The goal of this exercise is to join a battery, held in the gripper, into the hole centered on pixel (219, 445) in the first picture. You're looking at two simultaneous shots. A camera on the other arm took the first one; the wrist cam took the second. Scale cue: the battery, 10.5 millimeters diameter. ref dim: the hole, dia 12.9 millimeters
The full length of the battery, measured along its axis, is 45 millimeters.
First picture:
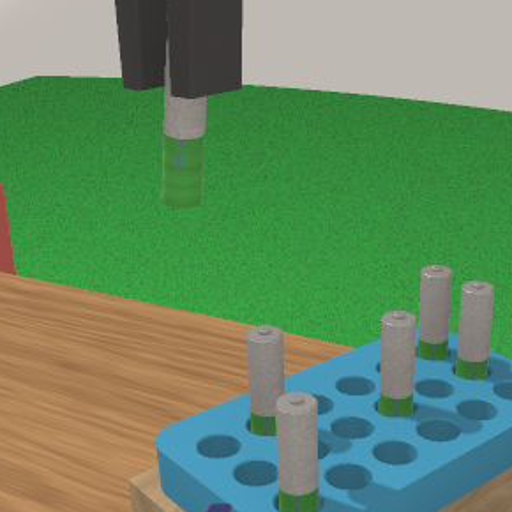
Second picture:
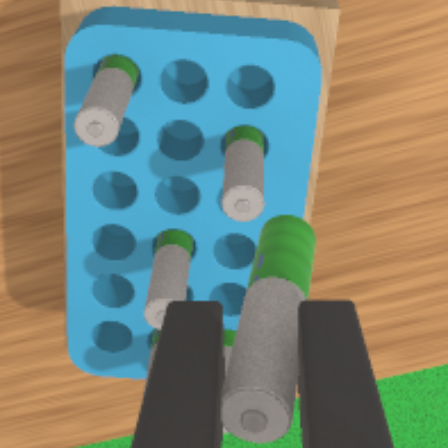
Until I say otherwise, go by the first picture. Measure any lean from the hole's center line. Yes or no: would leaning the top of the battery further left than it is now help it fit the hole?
yes
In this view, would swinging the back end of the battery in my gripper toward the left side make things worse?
No
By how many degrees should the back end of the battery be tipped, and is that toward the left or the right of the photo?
5°, toward the left.
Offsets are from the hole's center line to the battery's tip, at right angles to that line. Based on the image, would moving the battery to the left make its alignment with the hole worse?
Yes
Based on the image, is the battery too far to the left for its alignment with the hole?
Yes
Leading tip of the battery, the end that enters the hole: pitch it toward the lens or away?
Toward the lens
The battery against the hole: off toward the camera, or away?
away
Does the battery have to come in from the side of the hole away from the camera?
Yes
